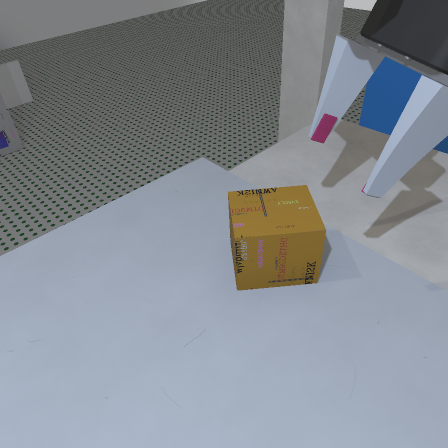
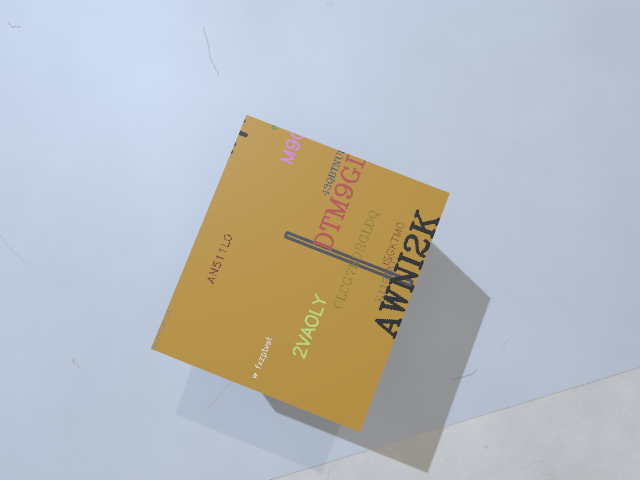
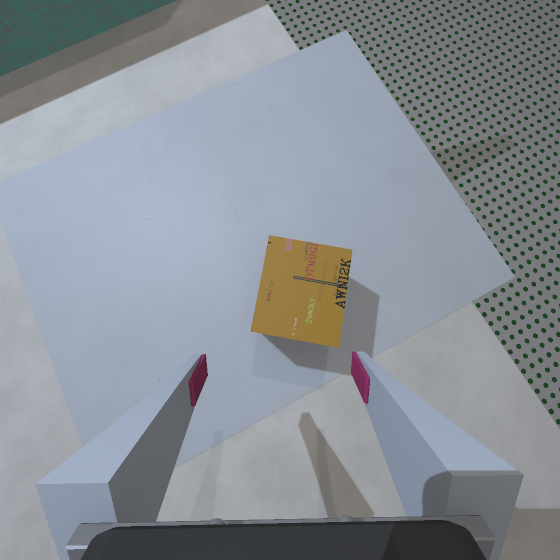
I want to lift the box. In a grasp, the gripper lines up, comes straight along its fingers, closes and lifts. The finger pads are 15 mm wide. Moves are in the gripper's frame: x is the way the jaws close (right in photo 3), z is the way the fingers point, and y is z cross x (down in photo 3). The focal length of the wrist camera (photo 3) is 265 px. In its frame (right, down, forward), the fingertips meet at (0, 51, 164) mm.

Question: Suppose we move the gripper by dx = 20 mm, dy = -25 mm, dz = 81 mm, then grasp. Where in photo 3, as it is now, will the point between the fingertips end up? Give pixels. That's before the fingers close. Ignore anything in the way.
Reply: (300, 286)

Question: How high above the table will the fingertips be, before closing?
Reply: 62 mm

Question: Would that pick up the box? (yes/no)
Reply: yes

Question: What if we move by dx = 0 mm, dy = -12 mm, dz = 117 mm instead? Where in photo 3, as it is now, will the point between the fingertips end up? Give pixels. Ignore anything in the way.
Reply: (278, 288)

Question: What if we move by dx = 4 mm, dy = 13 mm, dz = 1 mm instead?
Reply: (286, 379)

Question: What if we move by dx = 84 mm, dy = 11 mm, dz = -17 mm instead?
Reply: (428, 394)

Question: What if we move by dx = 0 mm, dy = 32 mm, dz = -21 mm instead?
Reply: (280, 433)

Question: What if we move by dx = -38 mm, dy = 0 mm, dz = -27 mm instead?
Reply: (206, 394)

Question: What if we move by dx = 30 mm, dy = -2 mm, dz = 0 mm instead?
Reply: (327, 359)

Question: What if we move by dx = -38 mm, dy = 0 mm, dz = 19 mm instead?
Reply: (223, 348)

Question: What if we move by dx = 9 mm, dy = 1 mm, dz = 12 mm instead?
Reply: (293, 354)
